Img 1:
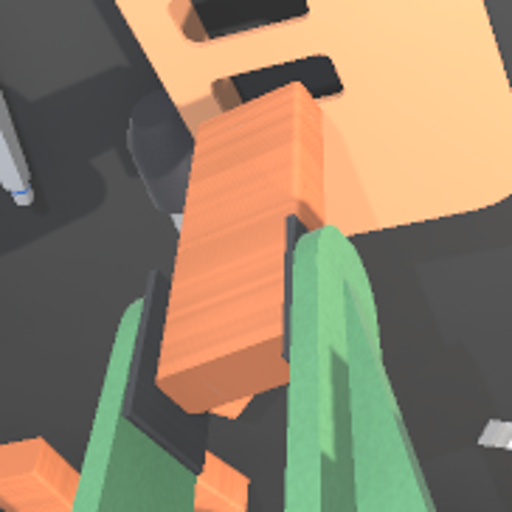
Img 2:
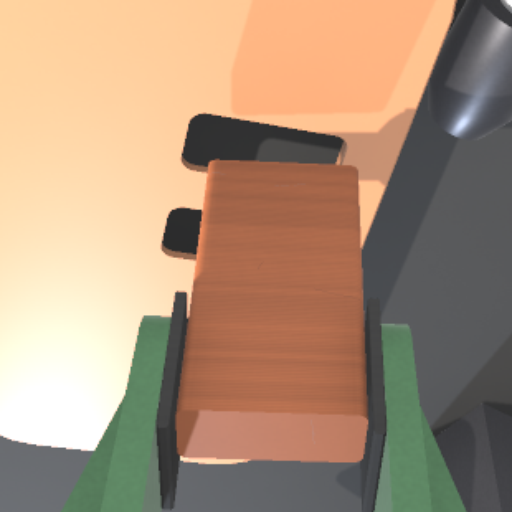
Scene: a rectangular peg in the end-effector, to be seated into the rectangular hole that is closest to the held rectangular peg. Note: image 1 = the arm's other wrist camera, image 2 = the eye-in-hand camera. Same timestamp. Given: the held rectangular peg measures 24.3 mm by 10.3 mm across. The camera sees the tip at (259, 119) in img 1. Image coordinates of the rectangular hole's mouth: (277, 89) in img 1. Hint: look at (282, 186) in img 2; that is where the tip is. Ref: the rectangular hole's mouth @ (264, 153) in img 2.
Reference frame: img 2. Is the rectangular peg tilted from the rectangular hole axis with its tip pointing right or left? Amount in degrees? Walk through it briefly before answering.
Tip at (282, 186)
30 mm back along its center line: (276, 329)
If it were straight, that would be at (282, 331)
The difference has a component of 6.4 px left
At about 7.05 px/mm, that's 6.4 / 7.05 = 0.9 mm
Its back end leans asin(0.9 / 30) = 2° that way, so its tip points right
Answer: 2 degrees right

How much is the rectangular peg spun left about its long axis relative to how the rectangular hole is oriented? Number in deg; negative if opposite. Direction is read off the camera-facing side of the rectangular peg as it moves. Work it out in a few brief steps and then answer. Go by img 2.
Across its tip, its midline runs from (208, 183) to (356, 189)
Matched to the rectangular hole, that would run from (209, 172) to (354, 199)
So it's rolled about 11° left
Answer: 11

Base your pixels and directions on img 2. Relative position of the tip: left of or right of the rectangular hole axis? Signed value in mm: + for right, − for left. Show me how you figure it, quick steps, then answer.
Tip at (282, 186), rectangular hole at (264, 153)
Gap along the axis ≈ 7.2 mm
Pushed straight in, it lands at (282, 156)
Its miss has a component of 18.6 px right
Scale that way ≈ 5.91 px/mm
Offset = 18.6 / 5.91 = 3.1 mm
Answer: 3.1
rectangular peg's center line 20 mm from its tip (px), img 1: (253, 207)
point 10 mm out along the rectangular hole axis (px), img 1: (273, 127)
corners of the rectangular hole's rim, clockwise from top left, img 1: (205, 81), (328, 51), (348, 96), (228, 125)
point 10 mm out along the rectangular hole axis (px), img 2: (263, 194)
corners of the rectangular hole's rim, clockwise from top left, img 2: (191, 110), (351, 138), (331, 193), (178, 168)
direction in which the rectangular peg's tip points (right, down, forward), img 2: [-0.01, -0.61, 0.79]
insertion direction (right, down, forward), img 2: [-0.04, -0.62, 0.79]
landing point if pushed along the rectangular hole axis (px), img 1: (262, 92)
